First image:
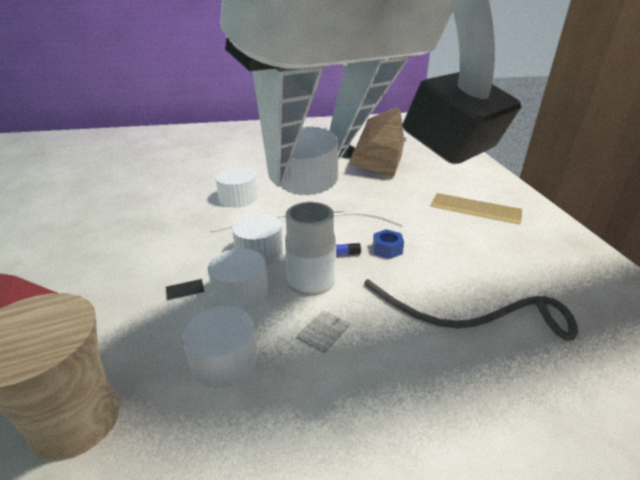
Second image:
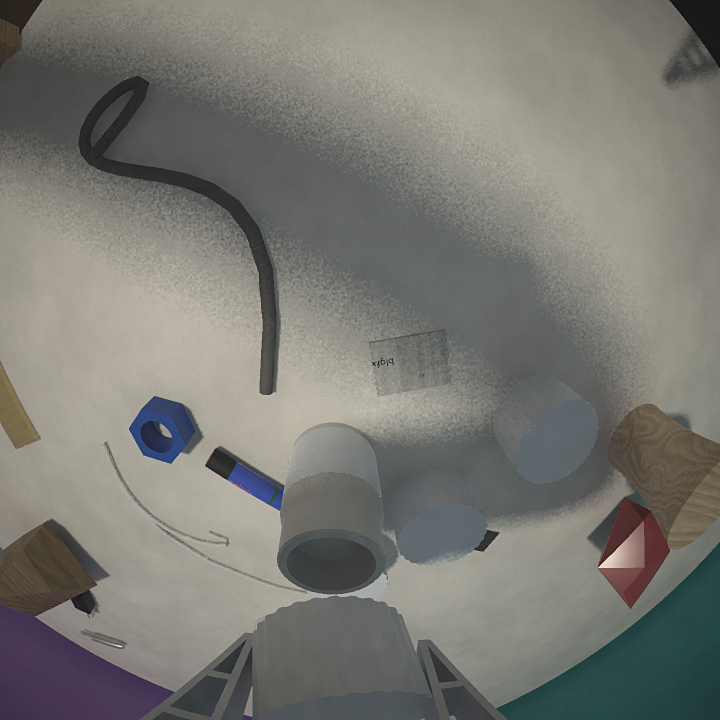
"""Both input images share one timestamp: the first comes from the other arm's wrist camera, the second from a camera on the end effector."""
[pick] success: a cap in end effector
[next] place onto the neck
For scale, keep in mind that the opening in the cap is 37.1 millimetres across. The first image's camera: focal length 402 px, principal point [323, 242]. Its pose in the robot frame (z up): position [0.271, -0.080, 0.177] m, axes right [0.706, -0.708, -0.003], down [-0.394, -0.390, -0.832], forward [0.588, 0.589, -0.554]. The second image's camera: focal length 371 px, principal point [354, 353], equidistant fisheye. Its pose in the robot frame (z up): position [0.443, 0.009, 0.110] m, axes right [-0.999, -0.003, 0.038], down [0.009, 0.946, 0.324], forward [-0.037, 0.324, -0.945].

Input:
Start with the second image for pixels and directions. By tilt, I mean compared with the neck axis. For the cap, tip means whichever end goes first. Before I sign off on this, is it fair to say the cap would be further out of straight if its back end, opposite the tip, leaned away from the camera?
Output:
No

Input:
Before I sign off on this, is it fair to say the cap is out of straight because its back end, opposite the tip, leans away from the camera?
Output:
No

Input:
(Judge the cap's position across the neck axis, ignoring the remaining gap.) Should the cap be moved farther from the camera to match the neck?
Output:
No

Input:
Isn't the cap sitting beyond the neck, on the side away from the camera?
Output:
Yes

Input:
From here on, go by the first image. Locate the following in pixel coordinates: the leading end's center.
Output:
[307, 177]

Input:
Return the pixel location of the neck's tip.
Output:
[309, 212]

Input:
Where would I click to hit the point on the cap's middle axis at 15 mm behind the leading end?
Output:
[306, 158]

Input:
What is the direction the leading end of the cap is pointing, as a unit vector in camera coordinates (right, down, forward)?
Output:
[0.04, 0.74, 0.68]

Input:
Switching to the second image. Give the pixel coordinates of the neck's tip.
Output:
[331, 566]

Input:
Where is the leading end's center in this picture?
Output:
[330, 639]

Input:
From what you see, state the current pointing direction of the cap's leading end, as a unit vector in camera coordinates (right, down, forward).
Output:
[-0.17, -0.24, 0.96]

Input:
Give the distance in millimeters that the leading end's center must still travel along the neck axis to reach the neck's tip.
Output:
28 mm

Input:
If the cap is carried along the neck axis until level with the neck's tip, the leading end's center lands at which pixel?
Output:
[330, 568]

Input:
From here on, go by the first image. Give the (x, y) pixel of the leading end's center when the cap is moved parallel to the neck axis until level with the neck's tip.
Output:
[308, 211]
